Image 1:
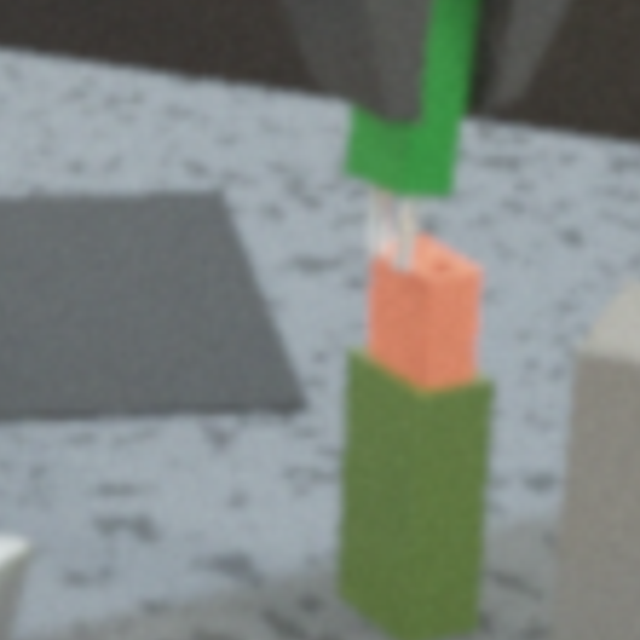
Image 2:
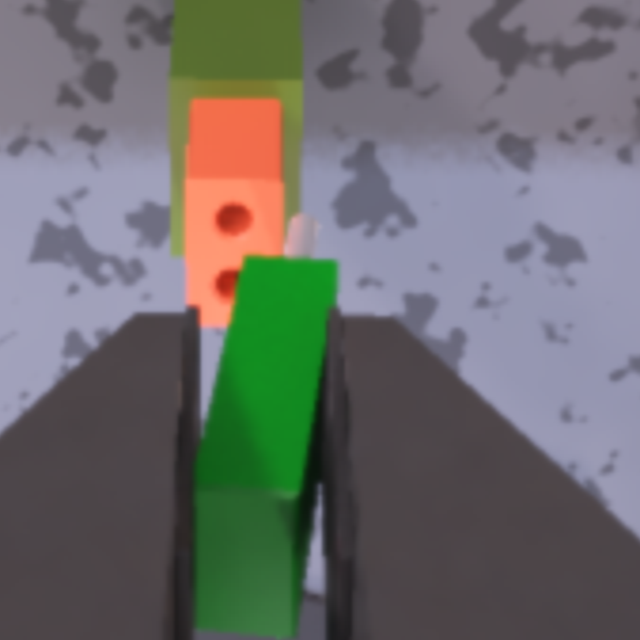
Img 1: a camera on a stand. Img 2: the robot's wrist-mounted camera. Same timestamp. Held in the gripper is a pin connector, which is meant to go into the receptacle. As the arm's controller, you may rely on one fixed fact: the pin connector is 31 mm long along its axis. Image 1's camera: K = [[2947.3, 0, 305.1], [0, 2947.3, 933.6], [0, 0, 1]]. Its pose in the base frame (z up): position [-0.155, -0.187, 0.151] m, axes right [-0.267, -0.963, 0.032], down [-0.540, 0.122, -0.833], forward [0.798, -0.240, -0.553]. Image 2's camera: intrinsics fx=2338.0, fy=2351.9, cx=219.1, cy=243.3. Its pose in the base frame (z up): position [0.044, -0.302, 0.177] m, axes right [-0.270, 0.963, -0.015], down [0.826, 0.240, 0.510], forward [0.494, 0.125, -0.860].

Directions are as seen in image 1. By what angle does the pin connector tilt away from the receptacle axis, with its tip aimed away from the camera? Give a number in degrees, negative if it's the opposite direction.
-7
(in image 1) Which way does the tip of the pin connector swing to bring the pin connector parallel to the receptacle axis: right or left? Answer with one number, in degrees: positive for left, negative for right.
-4
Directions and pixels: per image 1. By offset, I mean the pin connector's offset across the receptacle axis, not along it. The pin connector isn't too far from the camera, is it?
No, it isn't.
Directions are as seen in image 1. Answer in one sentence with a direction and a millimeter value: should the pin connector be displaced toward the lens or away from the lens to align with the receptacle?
It should be displaced 2.7 mm away from the lens.
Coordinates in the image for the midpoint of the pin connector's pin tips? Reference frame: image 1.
(388, 261)
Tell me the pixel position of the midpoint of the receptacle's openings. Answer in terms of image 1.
(426, 257)
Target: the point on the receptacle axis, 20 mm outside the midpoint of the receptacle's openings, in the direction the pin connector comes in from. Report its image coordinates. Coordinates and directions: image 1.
(437, 65)
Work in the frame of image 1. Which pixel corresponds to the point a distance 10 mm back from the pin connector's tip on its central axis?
(400, 163)
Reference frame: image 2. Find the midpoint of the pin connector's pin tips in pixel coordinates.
(303, 257)
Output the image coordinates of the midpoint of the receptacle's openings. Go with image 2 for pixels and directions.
(233, 254)
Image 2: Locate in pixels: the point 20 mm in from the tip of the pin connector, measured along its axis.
(267, 445)
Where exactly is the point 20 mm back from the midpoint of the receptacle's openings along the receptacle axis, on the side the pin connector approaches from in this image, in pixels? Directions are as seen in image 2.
(230, 425)
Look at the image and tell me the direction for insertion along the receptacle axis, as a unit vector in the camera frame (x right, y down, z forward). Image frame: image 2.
[0.01, -0.51, 0.86]
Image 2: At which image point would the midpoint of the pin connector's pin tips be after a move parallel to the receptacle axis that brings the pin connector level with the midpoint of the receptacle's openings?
(303, 253)
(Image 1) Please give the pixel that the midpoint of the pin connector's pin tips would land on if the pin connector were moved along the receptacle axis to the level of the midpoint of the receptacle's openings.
(388, 265)
